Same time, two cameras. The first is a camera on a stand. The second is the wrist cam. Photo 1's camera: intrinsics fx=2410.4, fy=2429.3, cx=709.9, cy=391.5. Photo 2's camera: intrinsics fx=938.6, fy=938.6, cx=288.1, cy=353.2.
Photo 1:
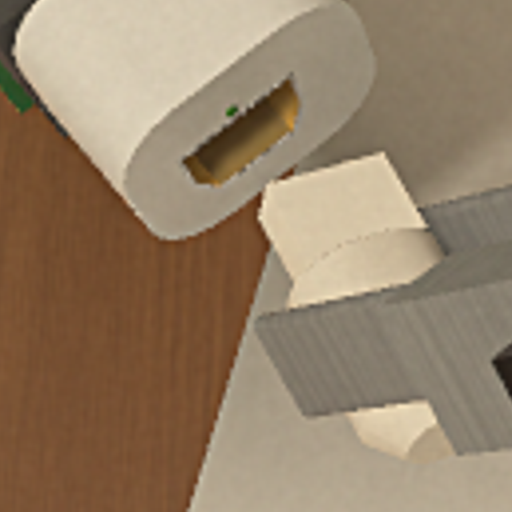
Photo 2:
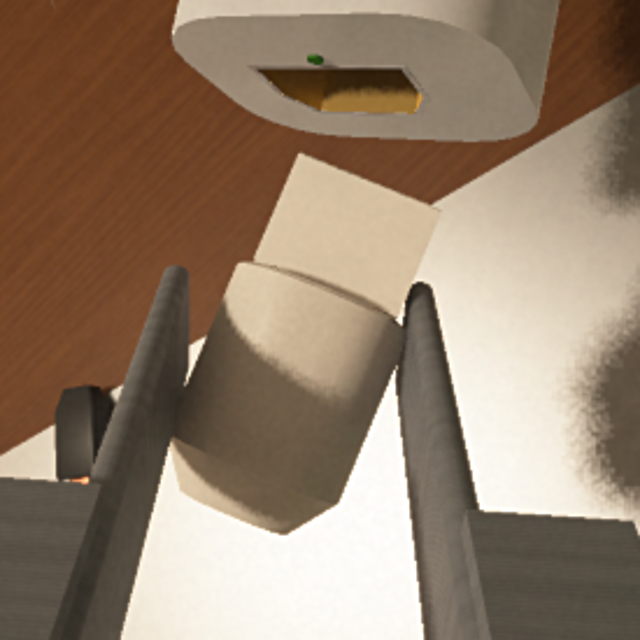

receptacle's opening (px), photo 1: (246,138)
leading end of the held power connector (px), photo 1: (317,195)
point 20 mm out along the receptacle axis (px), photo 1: (330,235)
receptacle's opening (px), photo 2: (347,91)
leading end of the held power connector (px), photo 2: (367,193)
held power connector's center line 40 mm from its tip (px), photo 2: (245,483)
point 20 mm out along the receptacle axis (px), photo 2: (316,246)
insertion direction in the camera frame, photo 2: [0.20, -0.98, 0.07]
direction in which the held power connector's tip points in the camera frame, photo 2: [0.39, -0.92, 0.06]
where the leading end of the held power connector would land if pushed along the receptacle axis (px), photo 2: (384,108)
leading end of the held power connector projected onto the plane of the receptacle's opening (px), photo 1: (270,141)
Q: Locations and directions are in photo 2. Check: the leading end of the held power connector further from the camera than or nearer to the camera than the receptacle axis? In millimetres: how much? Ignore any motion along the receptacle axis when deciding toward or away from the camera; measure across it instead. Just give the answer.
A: further, 4 mm
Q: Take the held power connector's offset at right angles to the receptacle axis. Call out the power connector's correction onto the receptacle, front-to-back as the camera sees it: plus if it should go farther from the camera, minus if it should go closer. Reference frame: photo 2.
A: -4 mm
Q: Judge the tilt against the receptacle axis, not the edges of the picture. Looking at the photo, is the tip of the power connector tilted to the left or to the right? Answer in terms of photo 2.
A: To the right.
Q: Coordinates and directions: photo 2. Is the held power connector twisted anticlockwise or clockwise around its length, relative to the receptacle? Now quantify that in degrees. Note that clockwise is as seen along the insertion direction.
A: clockwise, 25°
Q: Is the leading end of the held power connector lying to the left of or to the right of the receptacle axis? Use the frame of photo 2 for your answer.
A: right
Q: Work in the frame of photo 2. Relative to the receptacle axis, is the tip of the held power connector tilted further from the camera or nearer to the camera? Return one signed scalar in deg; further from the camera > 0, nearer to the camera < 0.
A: 0
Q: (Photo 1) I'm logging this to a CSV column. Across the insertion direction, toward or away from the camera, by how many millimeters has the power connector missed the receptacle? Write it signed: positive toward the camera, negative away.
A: -6
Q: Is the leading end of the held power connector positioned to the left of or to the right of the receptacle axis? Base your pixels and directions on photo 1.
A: right
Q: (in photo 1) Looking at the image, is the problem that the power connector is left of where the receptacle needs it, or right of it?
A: It's right of it.
